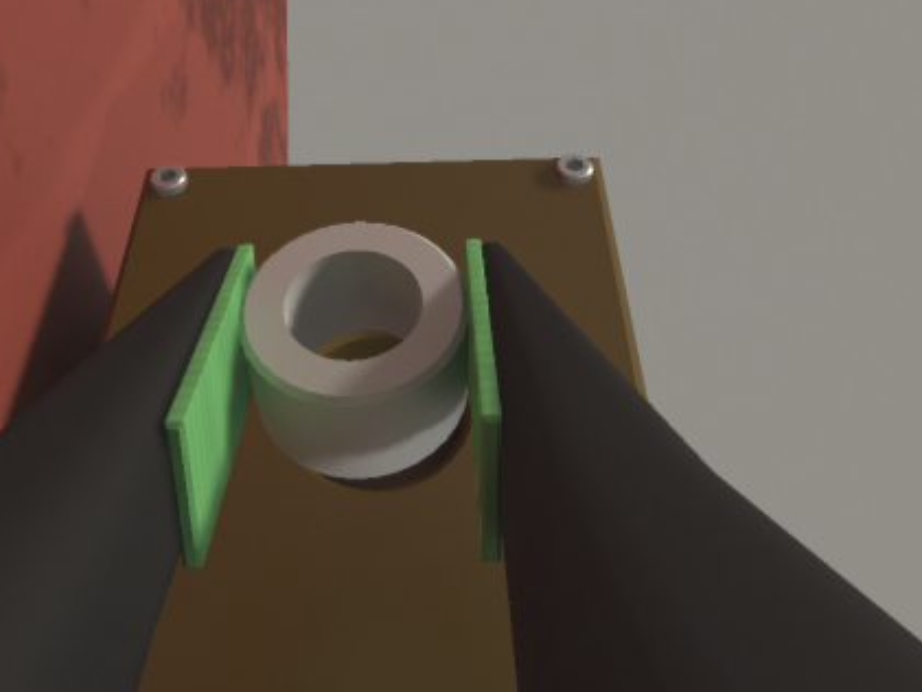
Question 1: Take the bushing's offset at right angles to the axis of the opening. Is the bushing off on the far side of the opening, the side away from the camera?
No
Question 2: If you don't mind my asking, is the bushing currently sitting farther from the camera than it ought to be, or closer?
closer
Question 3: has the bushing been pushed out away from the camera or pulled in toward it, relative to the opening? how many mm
pulled in toward the camera, 15.4 mm
